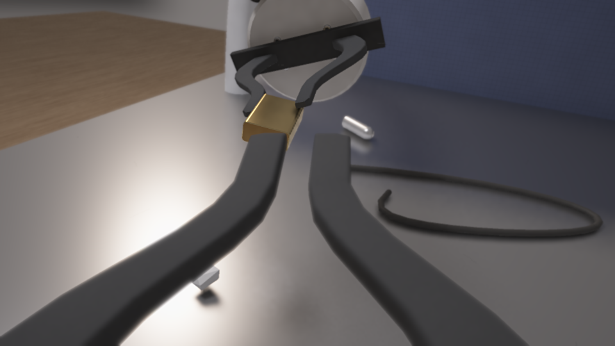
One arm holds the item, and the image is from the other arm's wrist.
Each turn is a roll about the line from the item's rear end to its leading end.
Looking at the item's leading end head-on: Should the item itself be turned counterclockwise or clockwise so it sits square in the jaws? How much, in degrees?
27 degrees counterclockwise
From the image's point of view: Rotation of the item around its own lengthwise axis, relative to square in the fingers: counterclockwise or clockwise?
clockwise
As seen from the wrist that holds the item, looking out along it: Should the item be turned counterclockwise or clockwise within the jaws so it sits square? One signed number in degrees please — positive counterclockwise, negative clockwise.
-27
